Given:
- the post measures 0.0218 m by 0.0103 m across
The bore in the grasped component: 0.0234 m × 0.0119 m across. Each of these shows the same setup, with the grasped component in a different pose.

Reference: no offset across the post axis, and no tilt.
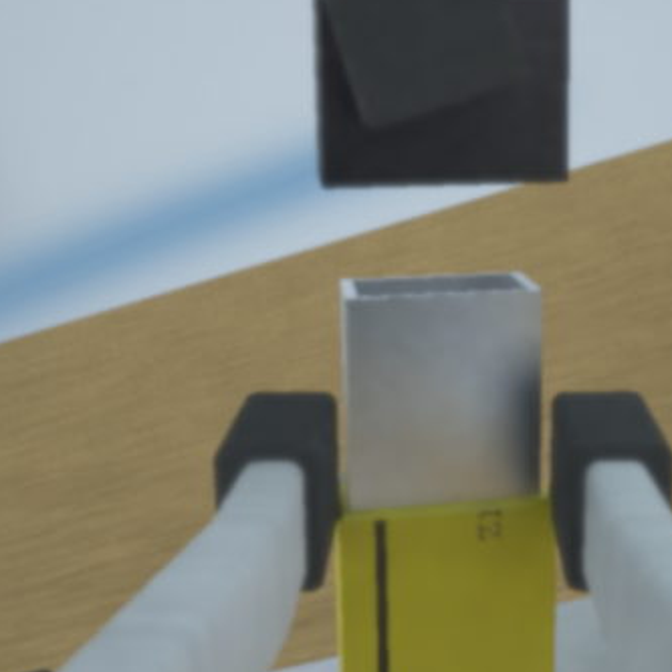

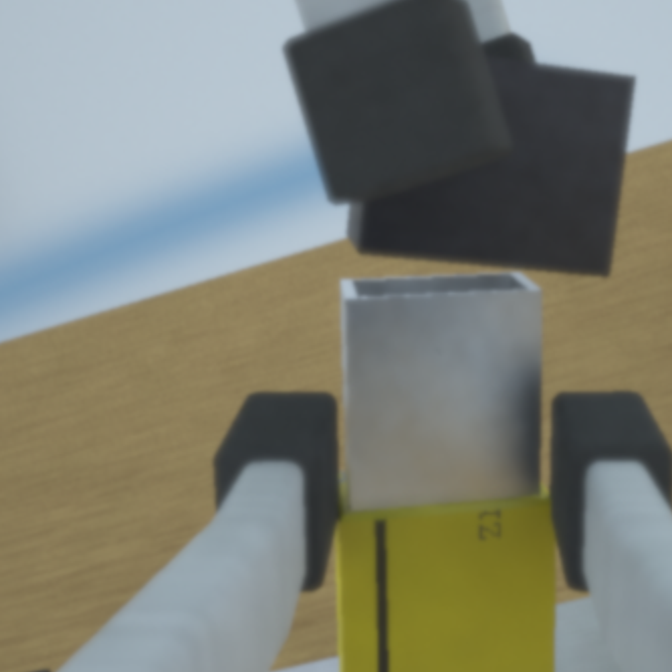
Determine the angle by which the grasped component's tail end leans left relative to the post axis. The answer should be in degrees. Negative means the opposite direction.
-7
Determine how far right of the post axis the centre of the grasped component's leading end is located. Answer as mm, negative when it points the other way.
3.8
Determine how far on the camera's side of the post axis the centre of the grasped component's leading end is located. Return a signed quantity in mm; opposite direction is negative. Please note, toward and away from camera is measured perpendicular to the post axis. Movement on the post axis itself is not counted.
5.0
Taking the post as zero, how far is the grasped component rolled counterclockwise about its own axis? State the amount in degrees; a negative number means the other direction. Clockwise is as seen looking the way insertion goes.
1
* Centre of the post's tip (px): (437, 284)
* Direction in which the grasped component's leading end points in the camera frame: [-0.12, 0.99, 0.07]
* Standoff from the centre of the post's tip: 4.2 mm

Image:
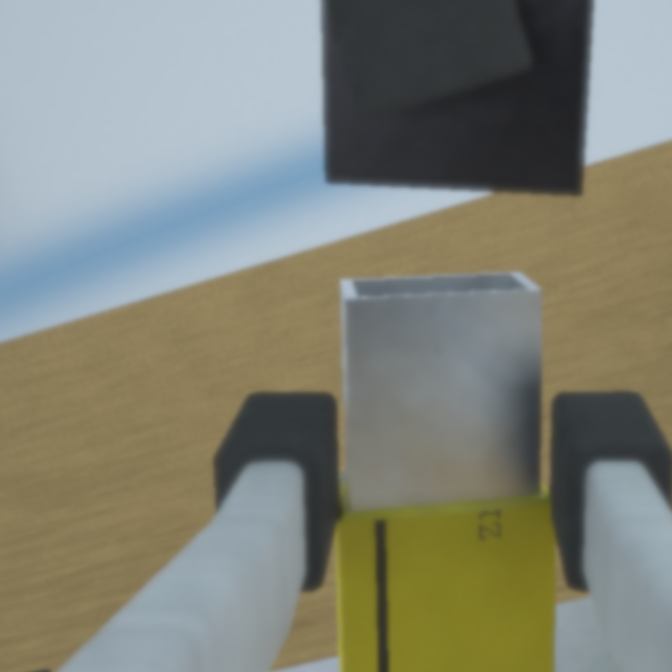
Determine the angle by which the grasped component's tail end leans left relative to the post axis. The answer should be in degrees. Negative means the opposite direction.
-1
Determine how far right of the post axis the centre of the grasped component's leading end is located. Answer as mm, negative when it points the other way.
2.6
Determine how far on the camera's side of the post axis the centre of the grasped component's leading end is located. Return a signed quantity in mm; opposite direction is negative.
3.6
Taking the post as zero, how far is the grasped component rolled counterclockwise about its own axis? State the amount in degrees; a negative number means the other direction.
-17
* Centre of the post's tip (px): (437, 284)
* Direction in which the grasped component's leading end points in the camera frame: [-0.02, 0.96, 0.28]
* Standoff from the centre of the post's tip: 13.1 mm

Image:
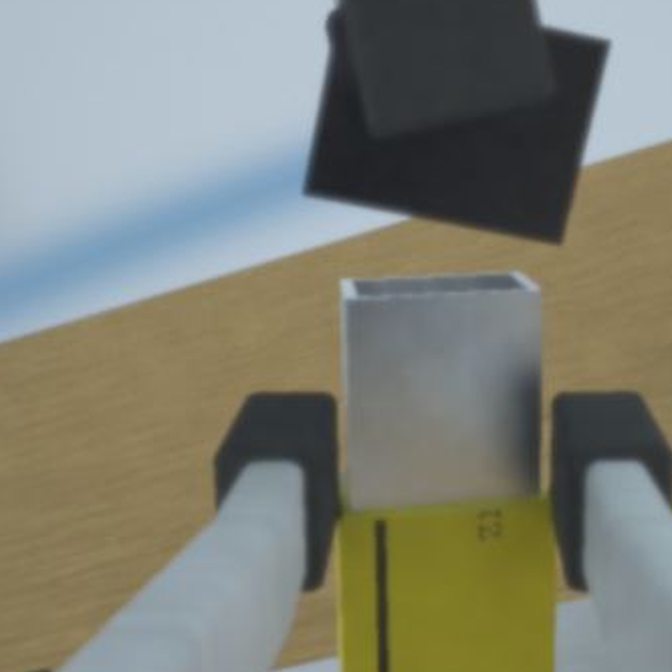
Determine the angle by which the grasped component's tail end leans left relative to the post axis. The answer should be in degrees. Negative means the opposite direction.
-13
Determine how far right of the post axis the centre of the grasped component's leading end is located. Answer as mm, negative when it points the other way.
-0.9
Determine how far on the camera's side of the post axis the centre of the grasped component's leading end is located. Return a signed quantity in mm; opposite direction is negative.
6.2
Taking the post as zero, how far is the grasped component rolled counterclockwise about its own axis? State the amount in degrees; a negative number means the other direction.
-4
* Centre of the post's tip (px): (437, 284)
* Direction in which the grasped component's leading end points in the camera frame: [-0.21, 0.96, 0.17]
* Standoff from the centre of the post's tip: 9.7 mm

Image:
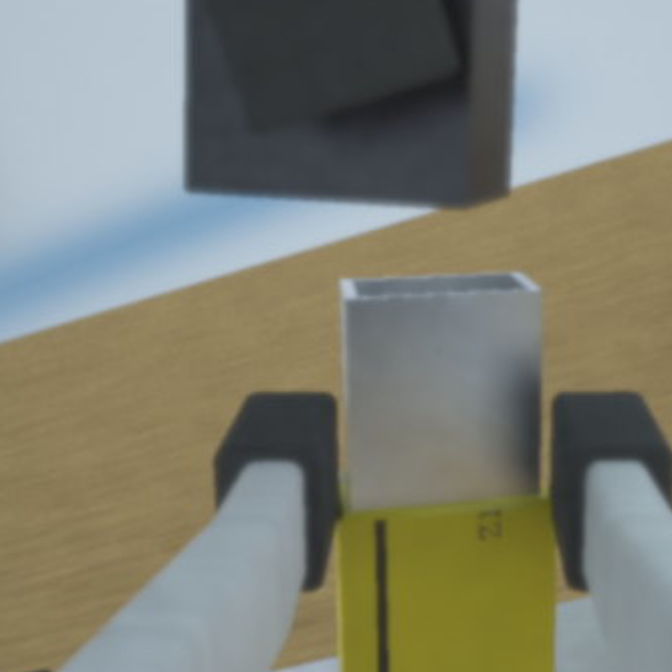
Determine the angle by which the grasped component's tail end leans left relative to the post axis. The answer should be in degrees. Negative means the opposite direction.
-3
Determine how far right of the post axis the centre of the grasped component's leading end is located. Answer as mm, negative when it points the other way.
-8.6
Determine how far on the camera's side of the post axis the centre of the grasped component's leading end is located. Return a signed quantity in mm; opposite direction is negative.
18.5
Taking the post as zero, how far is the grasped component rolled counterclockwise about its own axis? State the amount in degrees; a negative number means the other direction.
-27
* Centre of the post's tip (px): (437, 284)
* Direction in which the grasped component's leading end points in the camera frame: [-0.03, 0.99, 0.10]
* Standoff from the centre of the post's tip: 12.6 mm

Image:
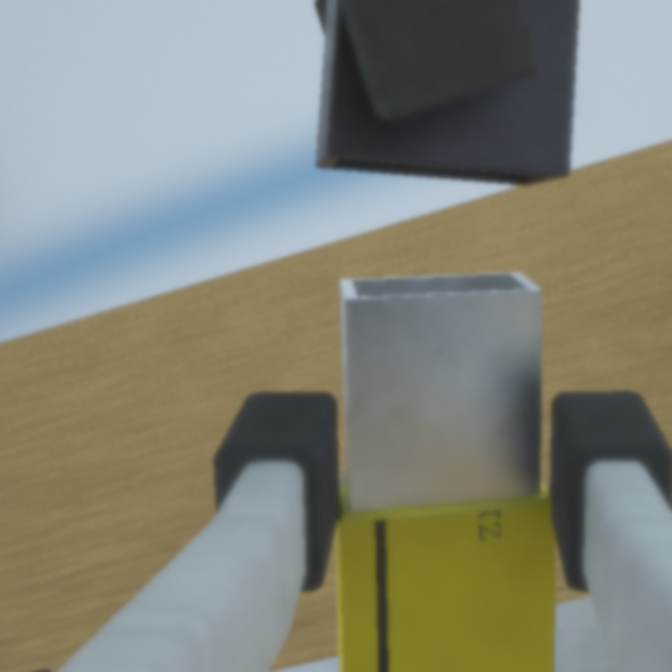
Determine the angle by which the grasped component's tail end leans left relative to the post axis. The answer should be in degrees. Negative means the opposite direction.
-4
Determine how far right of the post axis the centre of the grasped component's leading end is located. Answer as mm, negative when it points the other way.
0.0
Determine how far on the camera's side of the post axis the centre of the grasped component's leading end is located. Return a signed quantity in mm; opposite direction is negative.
-0.1
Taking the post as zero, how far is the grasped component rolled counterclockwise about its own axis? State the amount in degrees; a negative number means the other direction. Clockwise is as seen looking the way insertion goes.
2
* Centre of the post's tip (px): (437, 284)
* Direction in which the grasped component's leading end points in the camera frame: [-0.07, 1.00, -0.06]
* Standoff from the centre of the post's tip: 12.9 mm

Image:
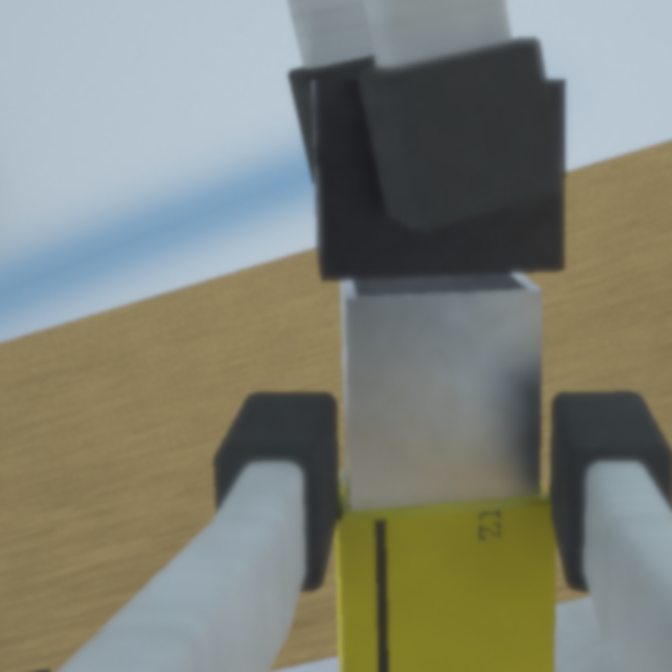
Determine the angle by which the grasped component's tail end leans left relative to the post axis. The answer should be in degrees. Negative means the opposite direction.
0
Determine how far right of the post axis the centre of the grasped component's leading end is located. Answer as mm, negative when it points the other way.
-0.4
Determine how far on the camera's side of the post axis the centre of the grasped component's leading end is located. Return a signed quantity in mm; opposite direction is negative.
0.0
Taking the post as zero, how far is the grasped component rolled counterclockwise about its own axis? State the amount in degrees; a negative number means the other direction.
0
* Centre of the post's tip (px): (437, 284)
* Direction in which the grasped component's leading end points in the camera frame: [0.01, 0.99, 0.13]
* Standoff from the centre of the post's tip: 2.4 mm

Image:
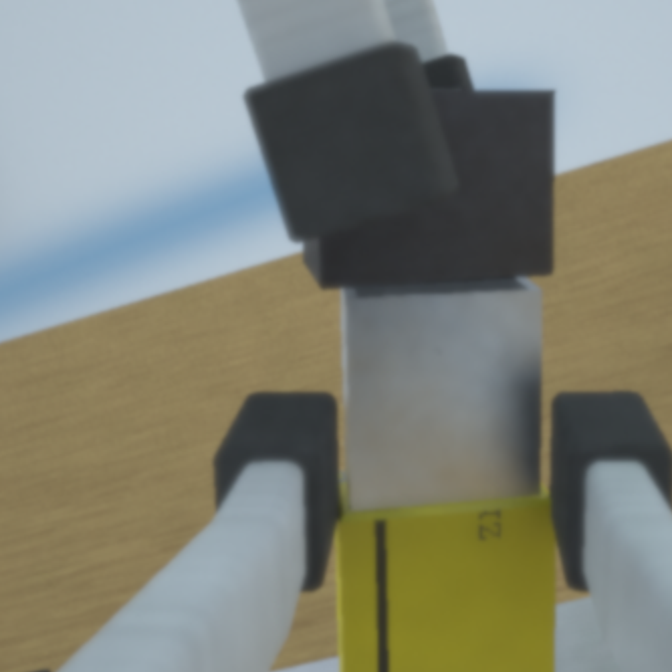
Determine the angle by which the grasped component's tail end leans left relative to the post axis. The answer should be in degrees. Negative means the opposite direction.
0
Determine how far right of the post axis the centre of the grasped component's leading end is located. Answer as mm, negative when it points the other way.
-1.6
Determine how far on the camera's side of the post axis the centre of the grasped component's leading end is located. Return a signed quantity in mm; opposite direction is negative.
-2.2
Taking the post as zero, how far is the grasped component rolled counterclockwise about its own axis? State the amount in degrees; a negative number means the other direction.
6
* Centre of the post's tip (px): (437, 284)
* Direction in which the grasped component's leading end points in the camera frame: [0.01, 0.99, 0.14]
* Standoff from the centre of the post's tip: 1.3 mm
